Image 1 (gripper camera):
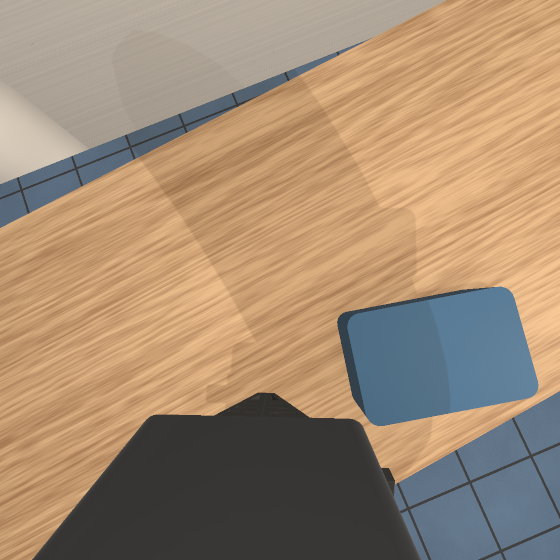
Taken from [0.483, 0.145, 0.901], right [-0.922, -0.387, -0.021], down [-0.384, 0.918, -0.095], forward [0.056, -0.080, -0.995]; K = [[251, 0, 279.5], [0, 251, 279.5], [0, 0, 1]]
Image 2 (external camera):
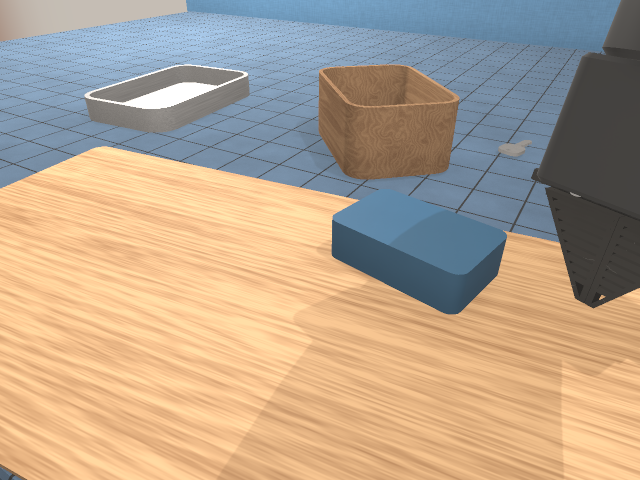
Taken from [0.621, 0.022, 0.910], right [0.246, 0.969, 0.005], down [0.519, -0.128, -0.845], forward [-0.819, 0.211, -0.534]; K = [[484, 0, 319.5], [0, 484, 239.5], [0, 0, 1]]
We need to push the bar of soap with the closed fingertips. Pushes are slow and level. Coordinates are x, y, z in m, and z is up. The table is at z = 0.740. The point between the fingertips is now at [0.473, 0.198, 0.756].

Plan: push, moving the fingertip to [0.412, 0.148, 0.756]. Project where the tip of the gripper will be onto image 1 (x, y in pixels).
[401, 359]

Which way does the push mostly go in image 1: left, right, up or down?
right

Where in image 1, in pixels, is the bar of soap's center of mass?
[426, 350]

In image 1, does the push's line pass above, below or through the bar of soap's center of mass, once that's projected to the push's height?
Through it

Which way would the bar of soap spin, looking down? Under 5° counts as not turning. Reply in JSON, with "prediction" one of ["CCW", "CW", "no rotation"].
{"prediction": "no rotation"}

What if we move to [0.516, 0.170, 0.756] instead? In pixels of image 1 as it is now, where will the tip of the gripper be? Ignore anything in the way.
[215, 321]

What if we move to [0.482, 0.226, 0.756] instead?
[231, 441]

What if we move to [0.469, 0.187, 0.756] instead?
[279, 384]

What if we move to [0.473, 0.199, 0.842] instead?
[233, 555]
